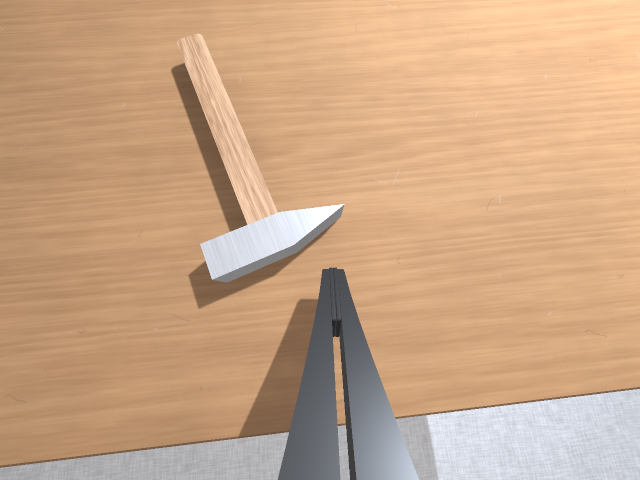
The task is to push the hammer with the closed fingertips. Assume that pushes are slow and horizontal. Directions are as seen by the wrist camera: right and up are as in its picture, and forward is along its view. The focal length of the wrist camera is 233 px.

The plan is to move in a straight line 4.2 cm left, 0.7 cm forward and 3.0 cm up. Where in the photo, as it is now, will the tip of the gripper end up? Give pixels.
(268, 229)

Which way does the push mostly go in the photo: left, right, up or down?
left

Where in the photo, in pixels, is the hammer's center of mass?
(262, 227)

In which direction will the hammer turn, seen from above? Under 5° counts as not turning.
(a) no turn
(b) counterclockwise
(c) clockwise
a

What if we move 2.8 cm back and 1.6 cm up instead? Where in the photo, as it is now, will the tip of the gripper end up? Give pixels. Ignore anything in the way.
(335, 253)
